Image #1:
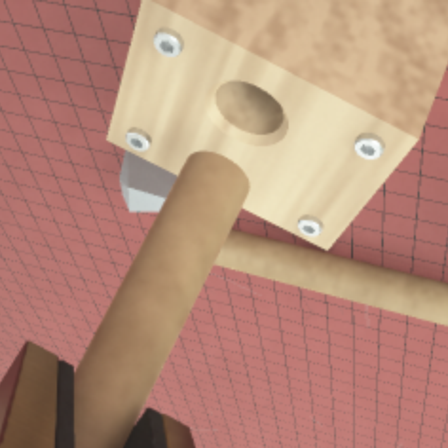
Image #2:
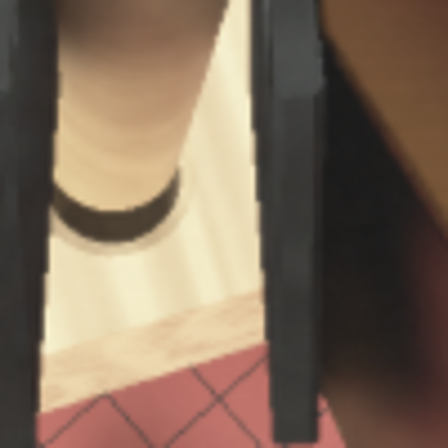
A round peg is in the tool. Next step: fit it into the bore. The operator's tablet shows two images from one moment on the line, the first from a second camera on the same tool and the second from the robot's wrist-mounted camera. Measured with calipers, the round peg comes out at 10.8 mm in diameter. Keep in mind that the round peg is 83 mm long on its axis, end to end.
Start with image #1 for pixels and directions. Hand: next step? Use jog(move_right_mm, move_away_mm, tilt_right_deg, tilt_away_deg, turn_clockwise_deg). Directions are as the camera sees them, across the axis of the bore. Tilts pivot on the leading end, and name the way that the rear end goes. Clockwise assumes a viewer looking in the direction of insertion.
jog(0.0, 0.0, 2, 1, 0)
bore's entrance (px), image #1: [246, 114]
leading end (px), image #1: [217, 176]
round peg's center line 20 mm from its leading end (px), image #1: [164, 281]
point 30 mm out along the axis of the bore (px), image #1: [174, 270]
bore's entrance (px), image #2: [113, 173]
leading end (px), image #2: [113, 143]
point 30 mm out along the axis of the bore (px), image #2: [112, 92]
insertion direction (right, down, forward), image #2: [-0.13, 0.29, 0.95]
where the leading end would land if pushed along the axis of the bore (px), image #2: [113, 173]
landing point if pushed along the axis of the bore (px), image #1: [246, 114]
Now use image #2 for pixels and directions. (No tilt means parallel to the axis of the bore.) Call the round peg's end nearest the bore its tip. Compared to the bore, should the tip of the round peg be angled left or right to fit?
Right.
